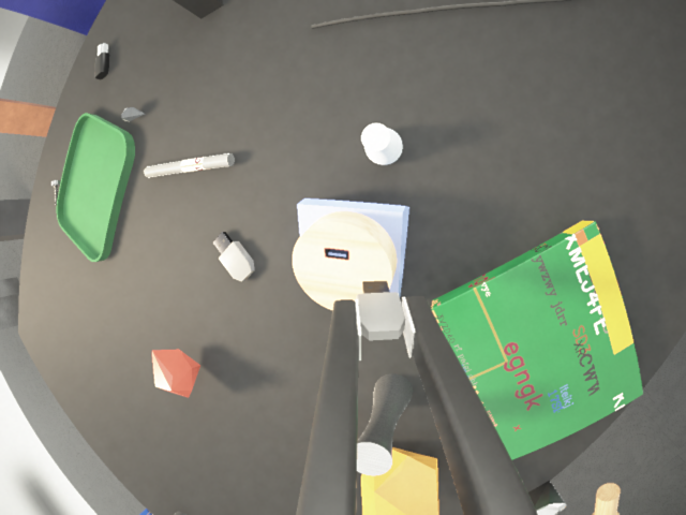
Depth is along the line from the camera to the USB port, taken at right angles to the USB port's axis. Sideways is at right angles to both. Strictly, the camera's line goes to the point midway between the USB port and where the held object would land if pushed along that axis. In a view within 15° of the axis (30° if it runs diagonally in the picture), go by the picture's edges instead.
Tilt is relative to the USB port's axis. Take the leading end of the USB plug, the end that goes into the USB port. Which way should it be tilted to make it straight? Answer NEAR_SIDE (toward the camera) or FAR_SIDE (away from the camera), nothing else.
NEAR_SIDE

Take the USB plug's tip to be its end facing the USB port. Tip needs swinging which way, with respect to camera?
Toward the camera.

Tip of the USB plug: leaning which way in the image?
Left

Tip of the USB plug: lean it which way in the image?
Right

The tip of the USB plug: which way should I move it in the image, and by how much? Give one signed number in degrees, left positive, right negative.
-17°

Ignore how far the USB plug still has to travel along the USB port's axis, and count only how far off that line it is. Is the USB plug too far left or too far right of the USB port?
right
